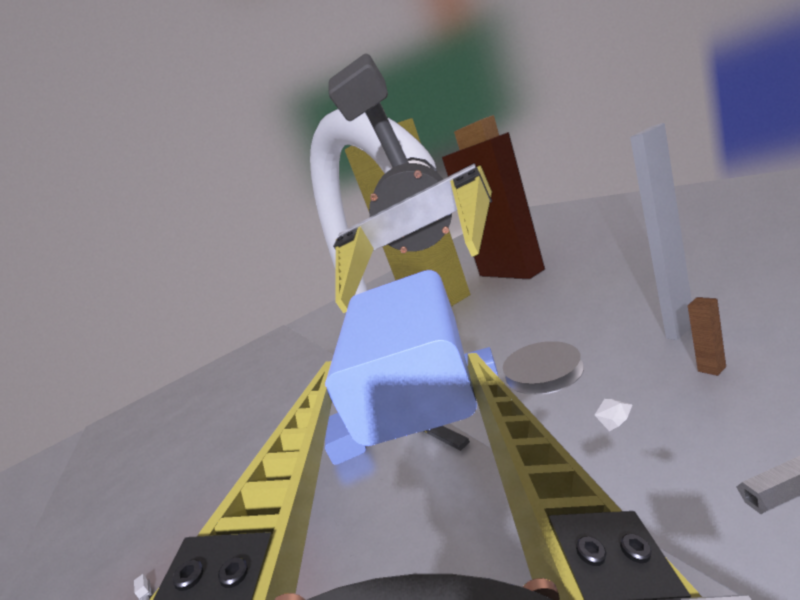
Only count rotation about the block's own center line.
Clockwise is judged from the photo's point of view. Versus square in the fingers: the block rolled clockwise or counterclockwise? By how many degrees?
counterclockwise, 18°

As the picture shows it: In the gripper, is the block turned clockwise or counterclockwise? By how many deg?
counterclockwise, 18°

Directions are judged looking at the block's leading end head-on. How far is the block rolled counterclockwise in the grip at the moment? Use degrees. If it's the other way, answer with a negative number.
-18
